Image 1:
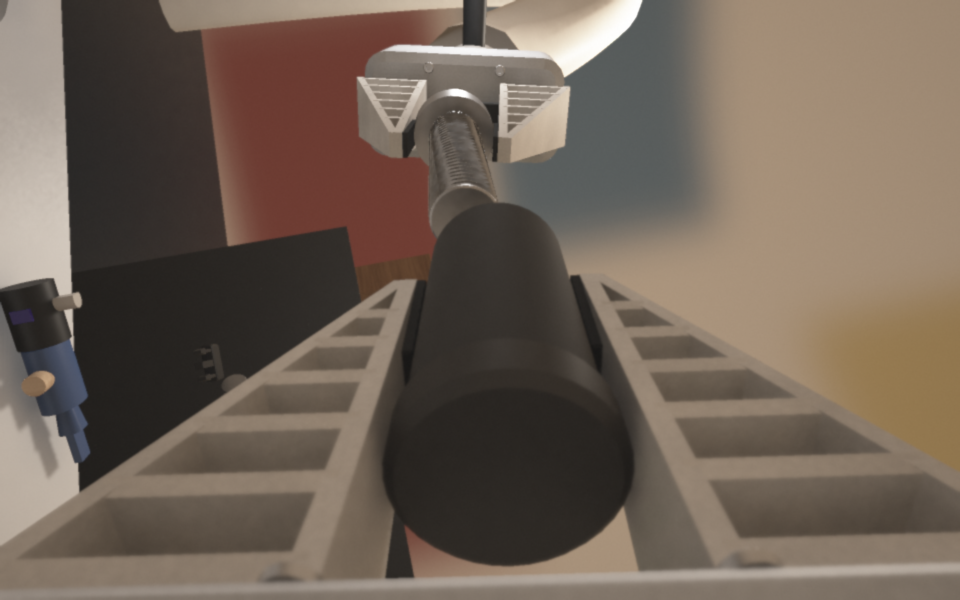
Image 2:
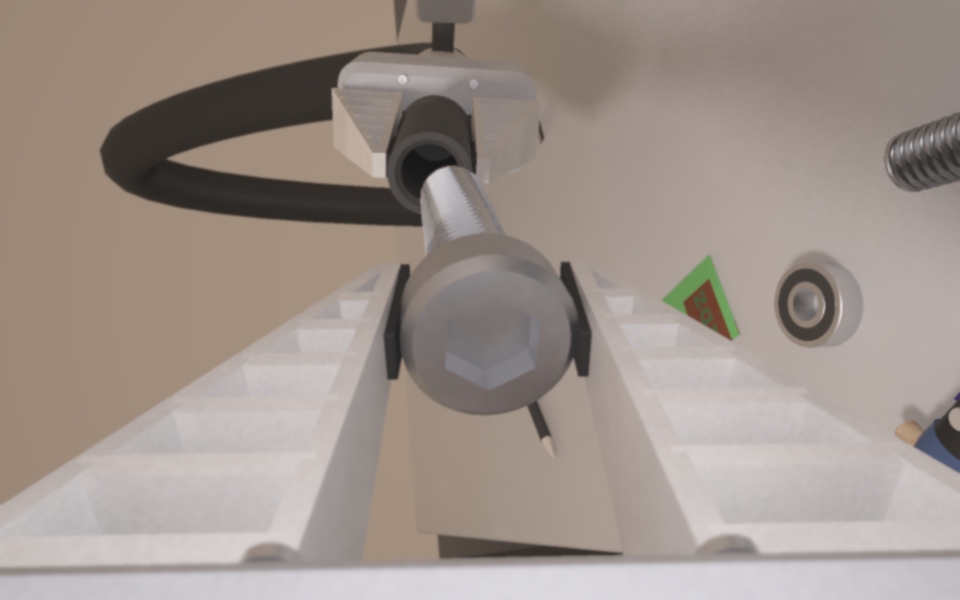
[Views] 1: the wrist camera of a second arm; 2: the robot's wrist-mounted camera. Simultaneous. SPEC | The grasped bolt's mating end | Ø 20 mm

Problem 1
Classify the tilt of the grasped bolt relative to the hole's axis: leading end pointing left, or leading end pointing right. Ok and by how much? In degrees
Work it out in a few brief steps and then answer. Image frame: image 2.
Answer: Leading end at (452, 196)
50 mm back along its center line: (466, 249)
If it were straight, that would be at (451, 259)
The difference has a component of 14.3 px right
At about 4.17 px/mm, that's 14.3 / 4.17 = 3.4 mm
Its rear end leans asin(3.4 / 50) = 4° that way, so its leading end points left
Answer: Left, 4°
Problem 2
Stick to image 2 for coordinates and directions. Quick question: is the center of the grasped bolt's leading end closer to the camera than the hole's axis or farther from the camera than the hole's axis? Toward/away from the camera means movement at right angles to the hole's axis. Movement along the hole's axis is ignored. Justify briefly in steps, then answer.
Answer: Image 2: leading end at (452, 196), hole at (429, 174)
Image 1: leading end at (465, 220), hole at (496, 264)
Let g be the gap along the axis, d the offset away from image 2's camera, and s the offset to the right in image 2
s ≈ 7.8 mm
In image 2 it looks 5.5 mm out along the axis: 0.27 g + 0.96 d - 0.06 s = 5.5
In image 1 it looks 12.4 mm out along the axis: 0.4 g - 0.92 d - 0.01 s = 12.4
Solving: g = 27.6 mm, d = -1.6 mm
Answer: Closer
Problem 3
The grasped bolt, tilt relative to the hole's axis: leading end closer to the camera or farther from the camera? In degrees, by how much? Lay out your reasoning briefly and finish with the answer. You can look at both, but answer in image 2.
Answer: If it were straight, the grasped bolt would be seen about 17° from end-on
It's seen about 15° from end-on
Its rear end leans 17 - 15 = 2° closer to the camera, so its leading end points farther from the camera
Answer: Farther, 2°
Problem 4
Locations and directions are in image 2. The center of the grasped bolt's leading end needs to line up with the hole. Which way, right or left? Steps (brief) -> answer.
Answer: Leading end at (452, 196), hole at (429, 174)
Gap along the axis ≈ 27.8 mm
Pushed straight in, it lands at (452, 172)
Its miss has a component of 22.3 px right
Scale that way ≈ 2.86 px/mm
Offset = 22.3 / 2.86 = 7.8 mm
Answer: Left
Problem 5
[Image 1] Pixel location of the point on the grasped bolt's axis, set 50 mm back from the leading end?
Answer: (458, 164)
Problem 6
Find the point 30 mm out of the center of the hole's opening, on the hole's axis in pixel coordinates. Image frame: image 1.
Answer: (494, 221)
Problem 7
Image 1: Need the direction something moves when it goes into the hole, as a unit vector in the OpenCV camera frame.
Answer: [0.00, 0.43, -0.90]
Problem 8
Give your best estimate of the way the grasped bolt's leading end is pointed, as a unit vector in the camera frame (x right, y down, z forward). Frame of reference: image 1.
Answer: [0.08, 0.47, -0.88]
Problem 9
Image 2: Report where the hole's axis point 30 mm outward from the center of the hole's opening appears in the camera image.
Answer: (426, 201)
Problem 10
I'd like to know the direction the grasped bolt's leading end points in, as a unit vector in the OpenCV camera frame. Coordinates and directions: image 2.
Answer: [-0.12, -0.39, 0.91]
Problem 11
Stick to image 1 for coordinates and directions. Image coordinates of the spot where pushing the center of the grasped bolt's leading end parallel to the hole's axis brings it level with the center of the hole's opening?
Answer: (462, 260)
